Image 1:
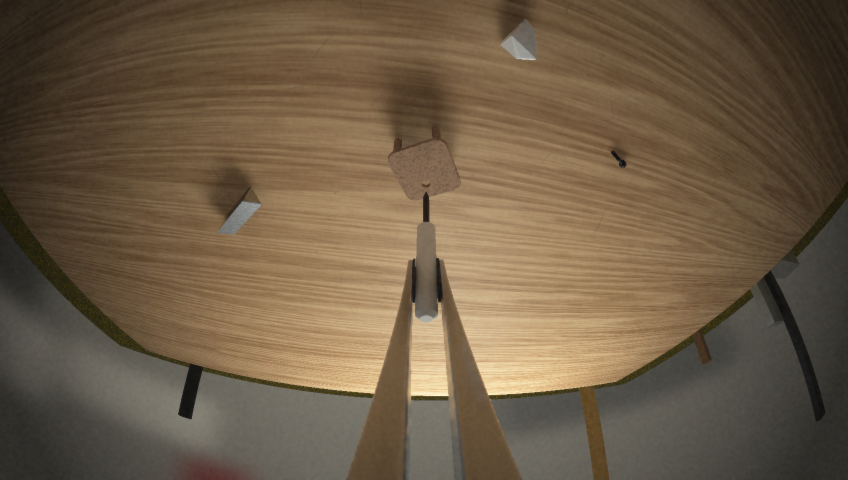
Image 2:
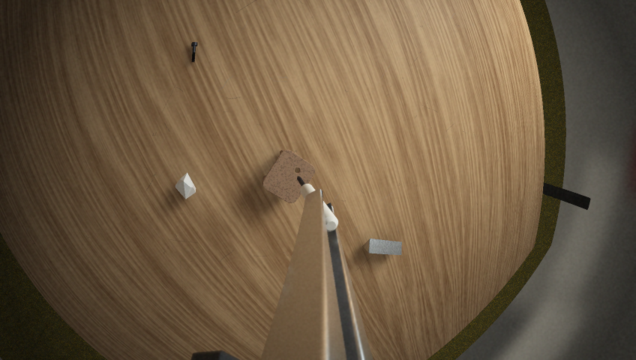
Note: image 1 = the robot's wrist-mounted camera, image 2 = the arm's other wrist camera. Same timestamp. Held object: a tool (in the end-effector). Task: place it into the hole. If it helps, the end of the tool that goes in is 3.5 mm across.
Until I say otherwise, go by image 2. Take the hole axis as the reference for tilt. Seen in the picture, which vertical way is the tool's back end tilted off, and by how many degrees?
Down, 3.6°

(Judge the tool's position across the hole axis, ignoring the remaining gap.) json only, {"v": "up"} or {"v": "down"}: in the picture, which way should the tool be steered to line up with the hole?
{"v": "up"}

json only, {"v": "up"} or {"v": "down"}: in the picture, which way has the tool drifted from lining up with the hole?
{"v": "down"}

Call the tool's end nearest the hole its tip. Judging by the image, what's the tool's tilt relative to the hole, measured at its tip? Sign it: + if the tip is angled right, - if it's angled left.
3.5°

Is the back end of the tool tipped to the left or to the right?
left

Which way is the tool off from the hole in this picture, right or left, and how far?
Left, 3 mm
